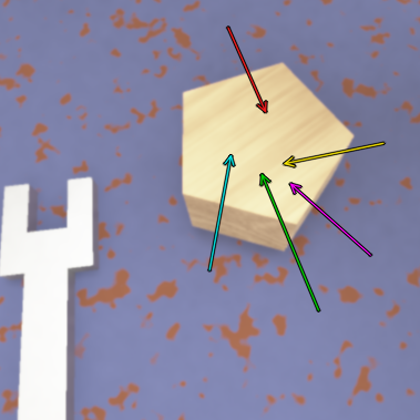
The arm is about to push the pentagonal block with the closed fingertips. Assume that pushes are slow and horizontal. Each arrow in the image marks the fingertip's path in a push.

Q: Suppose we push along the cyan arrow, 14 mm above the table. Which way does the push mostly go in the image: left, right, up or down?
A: up

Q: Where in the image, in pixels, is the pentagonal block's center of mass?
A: (257, 161)

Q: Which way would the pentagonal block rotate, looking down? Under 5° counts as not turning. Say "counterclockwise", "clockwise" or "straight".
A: clockwise
